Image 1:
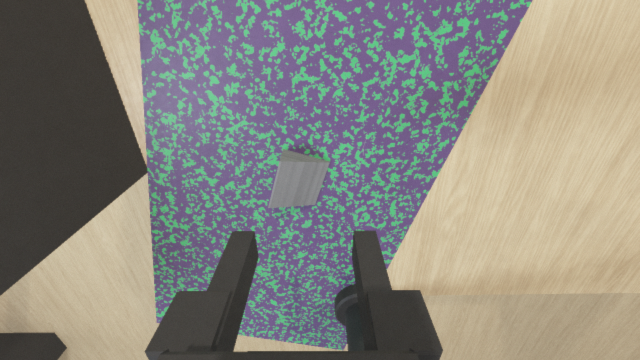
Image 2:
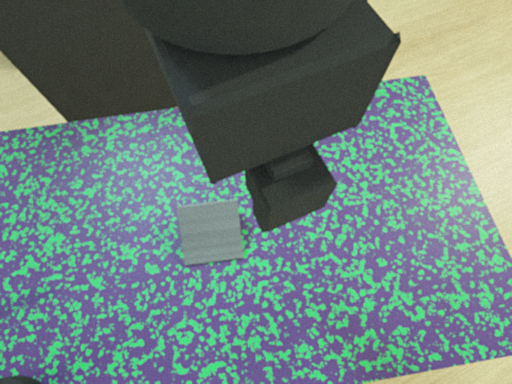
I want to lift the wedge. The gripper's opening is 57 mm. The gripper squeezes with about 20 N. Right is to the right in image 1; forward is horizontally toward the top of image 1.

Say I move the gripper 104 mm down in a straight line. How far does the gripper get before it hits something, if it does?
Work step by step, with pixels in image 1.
Path of the gripper's tip: [304, 243] to [310, 165]
Height above the table: 154 mm to 50 mm
Nothing is in the way.
Answer: All the way
